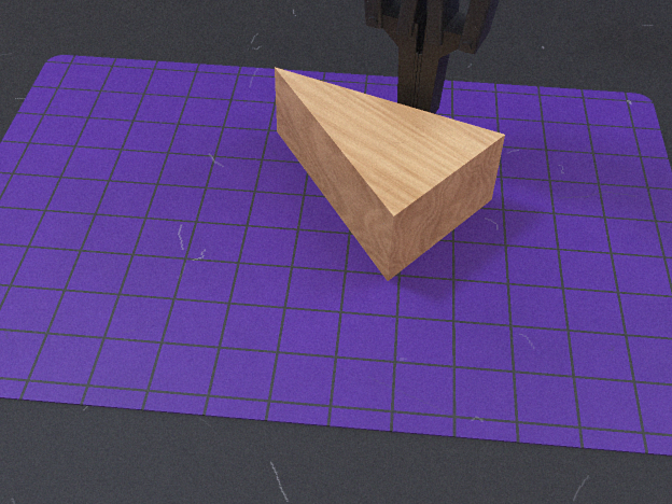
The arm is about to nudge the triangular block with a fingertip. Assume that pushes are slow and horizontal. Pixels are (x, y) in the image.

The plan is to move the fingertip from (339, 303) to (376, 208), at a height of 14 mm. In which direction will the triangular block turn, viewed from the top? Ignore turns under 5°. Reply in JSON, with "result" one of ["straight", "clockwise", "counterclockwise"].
{"result": "counterclockwise"}
